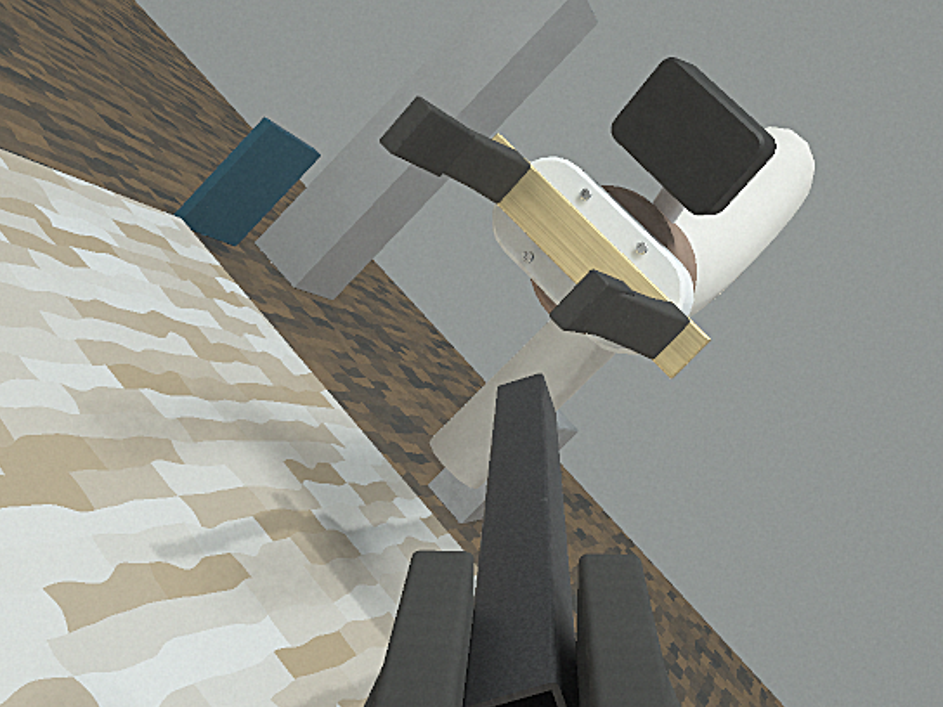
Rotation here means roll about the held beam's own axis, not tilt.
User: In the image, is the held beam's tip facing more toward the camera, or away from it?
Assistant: Away
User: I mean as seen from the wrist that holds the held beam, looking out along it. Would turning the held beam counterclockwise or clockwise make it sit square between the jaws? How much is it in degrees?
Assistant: Clockwise, 19°
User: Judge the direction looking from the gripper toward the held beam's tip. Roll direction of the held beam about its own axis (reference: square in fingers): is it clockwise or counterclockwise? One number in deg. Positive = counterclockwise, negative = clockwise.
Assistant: 19
